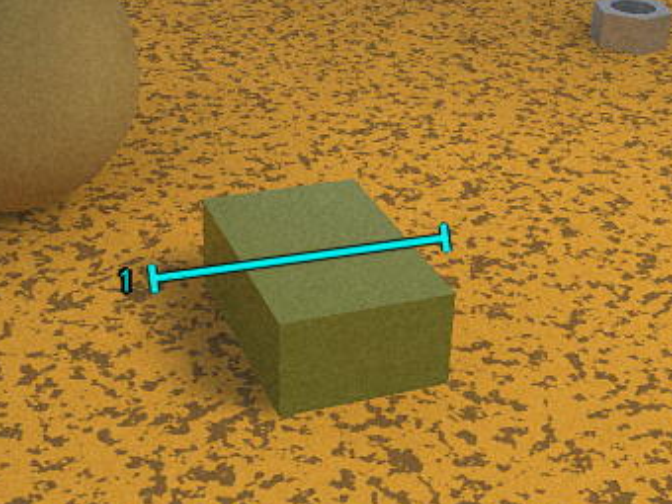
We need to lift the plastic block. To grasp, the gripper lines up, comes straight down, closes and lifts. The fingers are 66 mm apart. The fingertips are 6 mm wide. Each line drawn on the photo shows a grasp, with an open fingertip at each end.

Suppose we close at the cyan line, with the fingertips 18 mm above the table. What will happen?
It's held firmly, and lifts cleanly.
